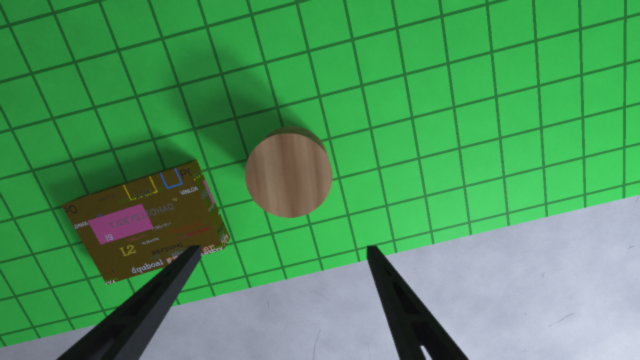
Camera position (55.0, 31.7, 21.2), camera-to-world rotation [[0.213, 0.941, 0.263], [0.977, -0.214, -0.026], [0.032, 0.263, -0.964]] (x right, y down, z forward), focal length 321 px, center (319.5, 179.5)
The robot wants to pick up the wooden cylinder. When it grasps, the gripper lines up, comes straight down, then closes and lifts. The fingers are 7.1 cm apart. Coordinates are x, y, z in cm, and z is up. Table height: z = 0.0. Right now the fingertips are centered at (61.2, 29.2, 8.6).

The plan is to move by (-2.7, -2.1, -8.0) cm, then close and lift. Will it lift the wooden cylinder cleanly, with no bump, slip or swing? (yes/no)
no
